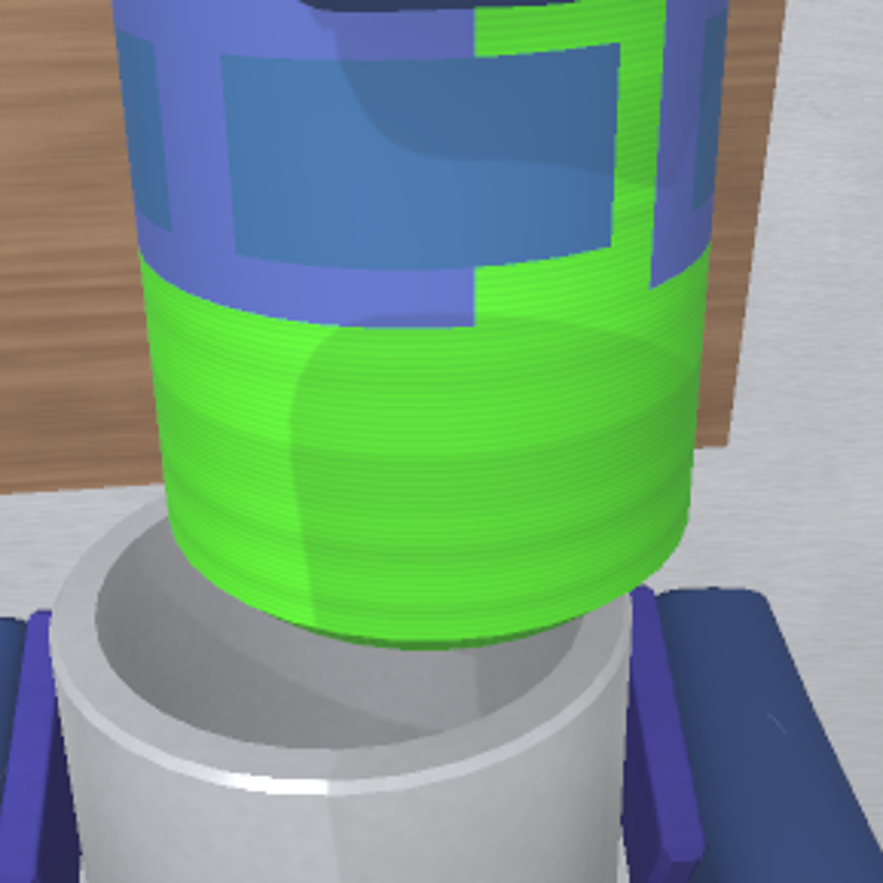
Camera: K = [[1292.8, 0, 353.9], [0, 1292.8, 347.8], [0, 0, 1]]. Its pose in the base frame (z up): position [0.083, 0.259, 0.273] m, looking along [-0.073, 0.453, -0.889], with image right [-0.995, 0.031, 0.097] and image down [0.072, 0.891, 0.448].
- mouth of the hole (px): (339, 584)
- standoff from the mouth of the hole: 4.8 mm
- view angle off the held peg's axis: 59 degrees
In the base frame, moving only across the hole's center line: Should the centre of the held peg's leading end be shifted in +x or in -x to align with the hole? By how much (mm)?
+x, 4.3 mm
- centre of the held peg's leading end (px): (426, 519)
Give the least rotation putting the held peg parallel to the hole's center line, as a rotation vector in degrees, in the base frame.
[0, 0, 0]
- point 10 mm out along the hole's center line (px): (331, 413)
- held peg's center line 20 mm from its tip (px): (419, 122)
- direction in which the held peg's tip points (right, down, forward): [0.04, 0.91, 0.40]
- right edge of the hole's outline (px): (581, 577)
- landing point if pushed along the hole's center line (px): (427, 601)
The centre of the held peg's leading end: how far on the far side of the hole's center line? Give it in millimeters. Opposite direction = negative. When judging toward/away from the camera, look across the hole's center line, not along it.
-1.7
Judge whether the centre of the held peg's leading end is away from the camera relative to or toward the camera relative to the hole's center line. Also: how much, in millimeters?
toward, 1.7 mm
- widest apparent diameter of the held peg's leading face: 429 px
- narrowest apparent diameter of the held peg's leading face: 227 px
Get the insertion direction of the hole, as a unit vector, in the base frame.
[0.00, 1.00, 0.06]
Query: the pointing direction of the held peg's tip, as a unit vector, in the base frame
[0.00, 1.00, 0.06]
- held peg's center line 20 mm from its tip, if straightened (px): (419, 121)
